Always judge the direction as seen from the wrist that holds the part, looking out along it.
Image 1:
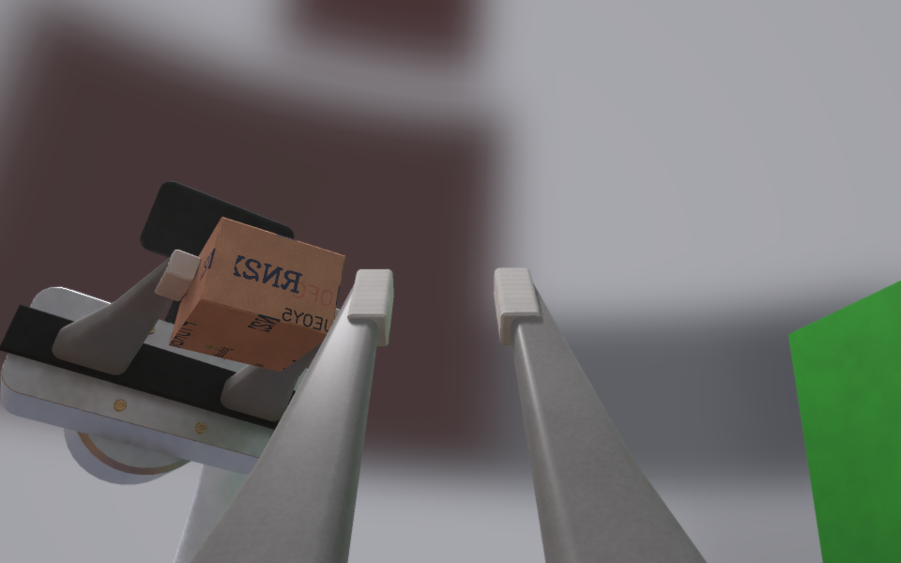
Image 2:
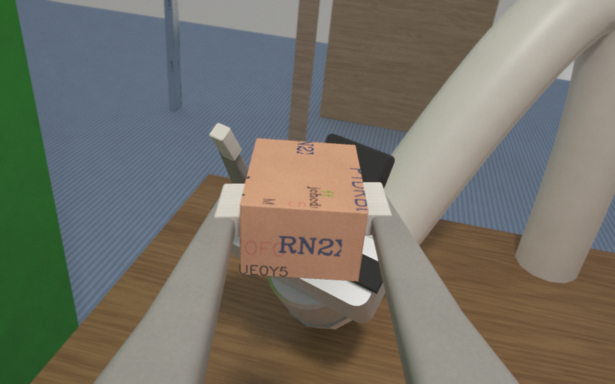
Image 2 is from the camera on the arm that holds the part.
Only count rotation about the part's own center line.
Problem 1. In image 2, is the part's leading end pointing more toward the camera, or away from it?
away
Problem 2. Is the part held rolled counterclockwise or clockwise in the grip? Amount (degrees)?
clockwise, 4.3°
